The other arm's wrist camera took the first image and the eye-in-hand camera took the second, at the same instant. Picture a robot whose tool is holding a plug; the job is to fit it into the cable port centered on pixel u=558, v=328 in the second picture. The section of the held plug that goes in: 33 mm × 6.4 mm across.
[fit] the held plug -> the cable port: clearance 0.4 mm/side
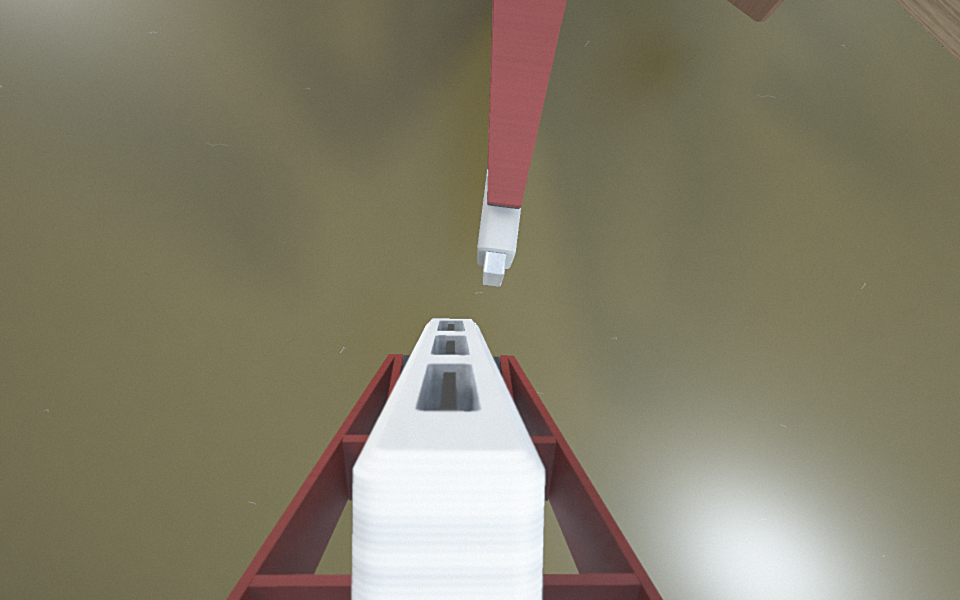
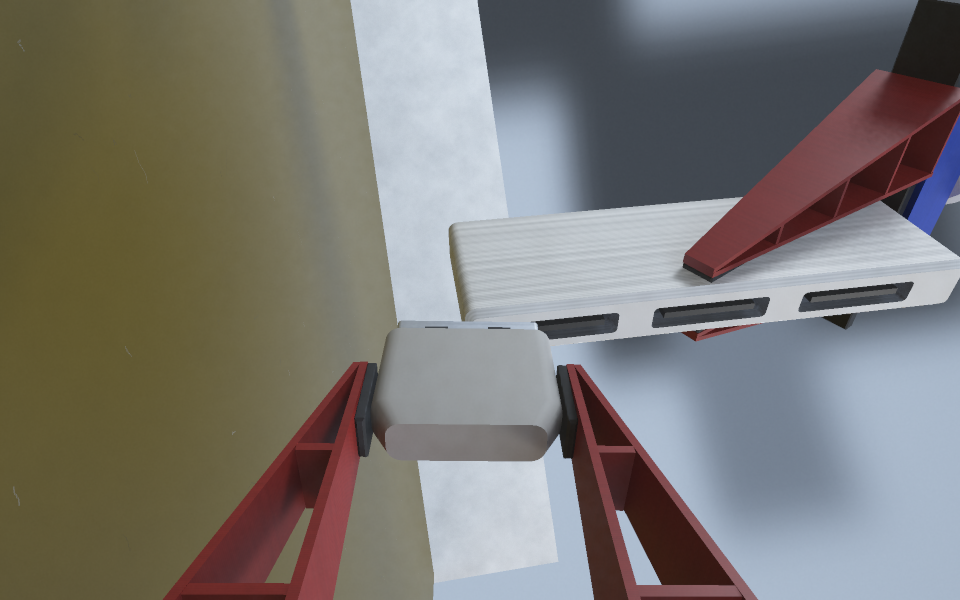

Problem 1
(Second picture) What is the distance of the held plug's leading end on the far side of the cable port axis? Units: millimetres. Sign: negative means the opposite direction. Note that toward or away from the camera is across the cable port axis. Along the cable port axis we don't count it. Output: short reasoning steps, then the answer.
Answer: The second picture: leading end at (467, 332), cable port at (558, 328)
The first picture: leading end at (492, 280), cable port at (451, 325)
Let g be the gap along the axis, d the offset away from the second picture's camera, and s the offset to the right in the second picture
s ≈ -22.4 mm
In the second picture it looks -6.7 mm out along the axis: 0.68 g + 0.73 d + 0.07 s = -6.7
In the first picture it looks 14.6 mm out along the axis: 1.0 g - 0.02 d - 0.09 s = 14.6
Solving: g = 12.2 mm, d = -18.4 mm
=> -18.4
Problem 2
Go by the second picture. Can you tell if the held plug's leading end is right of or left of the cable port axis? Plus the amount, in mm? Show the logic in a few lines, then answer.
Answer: Leading end at (467, 332), cable port at (558, 328)
Gap along the axis ≈ 12.4 mm
Pushed straight in, it lands at (461, 300)
Its miss has a component of 84.9 px left
Scale that way ≈ 3.8 px/mm
Offset = 84.9 / 3.8 = 22.3 mm
=> Left, 22.3 mm
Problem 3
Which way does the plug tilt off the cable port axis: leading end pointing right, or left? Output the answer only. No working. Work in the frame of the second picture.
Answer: Right
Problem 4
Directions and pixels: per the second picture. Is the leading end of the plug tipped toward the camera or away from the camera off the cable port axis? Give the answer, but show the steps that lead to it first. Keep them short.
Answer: If it were straight, the plug would be seen about 41° from end-on
It's seen about 34° from end-on
Its tail end leans 41 - 34 = 7° toward the camera, so its leading end points away from the camera
=> Away
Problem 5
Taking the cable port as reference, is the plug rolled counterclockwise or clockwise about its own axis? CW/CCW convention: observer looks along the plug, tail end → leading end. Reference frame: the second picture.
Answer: Clockwise
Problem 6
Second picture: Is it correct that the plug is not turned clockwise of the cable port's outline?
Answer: No
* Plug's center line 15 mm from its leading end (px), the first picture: (498, 234)
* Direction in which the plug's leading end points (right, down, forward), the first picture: [-0.12, 0.99, -0.09]
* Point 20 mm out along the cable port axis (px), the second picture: (577, 380)
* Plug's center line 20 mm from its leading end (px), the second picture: (467, 385)
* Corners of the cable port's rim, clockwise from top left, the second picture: (497, 325), (619, 312), (616, 332), (497, 345)
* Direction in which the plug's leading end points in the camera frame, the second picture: [-0.01, -0.52, 0.86]
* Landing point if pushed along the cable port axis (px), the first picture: (491, 318)
